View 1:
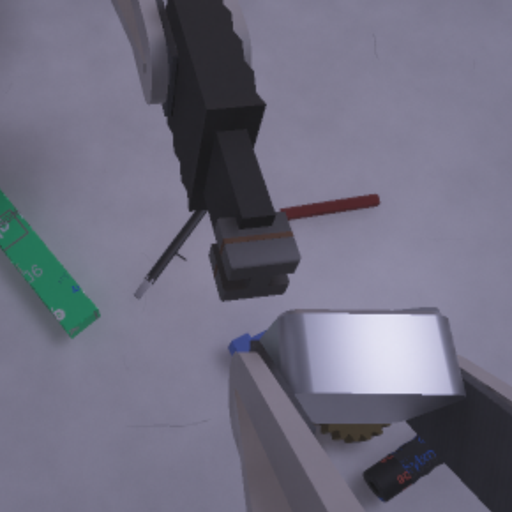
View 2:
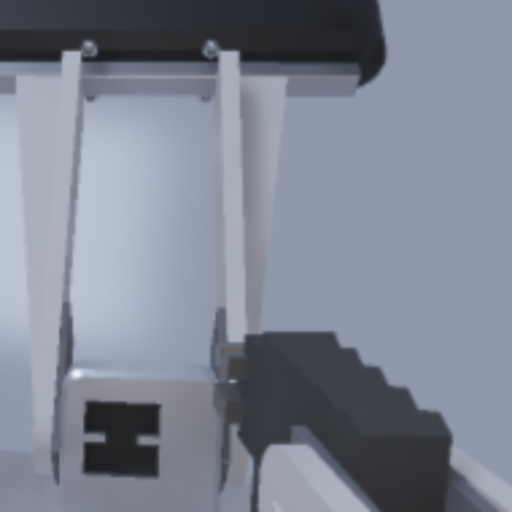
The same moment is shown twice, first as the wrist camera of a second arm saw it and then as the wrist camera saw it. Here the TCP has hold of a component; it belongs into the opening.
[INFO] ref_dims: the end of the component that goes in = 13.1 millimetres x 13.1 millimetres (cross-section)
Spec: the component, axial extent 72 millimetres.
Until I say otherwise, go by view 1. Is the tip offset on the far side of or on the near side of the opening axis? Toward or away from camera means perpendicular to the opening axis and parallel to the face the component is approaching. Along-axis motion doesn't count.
Near side
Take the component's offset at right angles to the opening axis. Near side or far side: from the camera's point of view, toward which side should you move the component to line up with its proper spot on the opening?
Far side
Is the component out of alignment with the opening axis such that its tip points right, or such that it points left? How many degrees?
10° right
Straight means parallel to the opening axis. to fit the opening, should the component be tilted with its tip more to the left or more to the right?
left
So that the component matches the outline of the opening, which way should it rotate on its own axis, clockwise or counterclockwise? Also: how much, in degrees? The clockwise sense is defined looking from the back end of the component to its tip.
0°
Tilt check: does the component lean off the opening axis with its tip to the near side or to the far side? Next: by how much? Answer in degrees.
5° to the near side
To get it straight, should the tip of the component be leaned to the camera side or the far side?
Lean it 5° to the far side.
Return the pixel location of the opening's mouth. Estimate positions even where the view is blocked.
(360, 330)
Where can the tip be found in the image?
(259, 282)
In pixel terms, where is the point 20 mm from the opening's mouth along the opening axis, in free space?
(346, 243)
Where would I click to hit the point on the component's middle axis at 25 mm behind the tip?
(228, 179)
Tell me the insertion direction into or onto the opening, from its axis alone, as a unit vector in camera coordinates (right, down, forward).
[-0.01, 0.90, -0.43]
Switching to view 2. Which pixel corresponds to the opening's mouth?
(121, 439)
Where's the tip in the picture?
(246, 373)
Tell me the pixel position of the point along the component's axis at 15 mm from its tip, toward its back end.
(267, 398)
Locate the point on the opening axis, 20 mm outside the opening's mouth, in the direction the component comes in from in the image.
(119, 464)
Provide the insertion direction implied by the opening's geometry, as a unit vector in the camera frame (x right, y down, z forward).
[0.12, -0.06, 0.99]
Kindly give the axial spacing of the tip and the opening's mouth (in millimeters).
4
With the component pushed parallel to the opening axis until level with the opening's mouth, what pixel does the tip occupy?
(244, 369)
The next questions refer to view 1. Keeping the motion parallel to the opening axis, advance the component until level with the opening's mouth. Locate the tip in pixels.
(261, 303)
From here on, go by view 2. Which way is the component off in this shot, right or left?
It's off to the right.
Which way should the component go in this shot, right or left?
It should go left.
